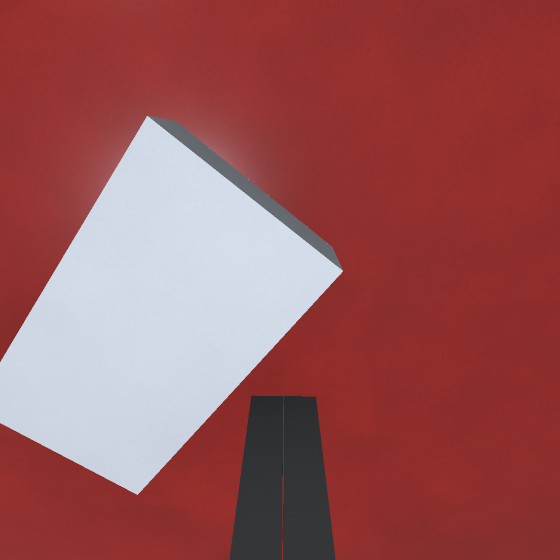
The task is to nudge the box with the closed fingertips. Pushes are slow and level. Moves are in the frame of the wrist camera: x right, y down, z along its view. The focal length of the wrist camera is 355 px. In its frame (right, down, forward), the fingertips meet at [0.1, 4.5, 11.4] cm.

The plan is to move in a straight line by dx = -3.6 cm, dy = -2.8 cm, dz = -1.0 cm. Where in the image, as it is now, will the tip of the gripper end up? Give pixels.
[160, 339]

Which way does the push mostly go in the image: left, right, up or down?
left

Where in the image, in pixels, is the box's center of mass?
[155, 326]

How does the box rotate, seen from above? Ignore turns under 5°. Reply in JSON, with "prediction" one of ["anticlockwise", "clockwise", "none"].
{"prediction": "none"}
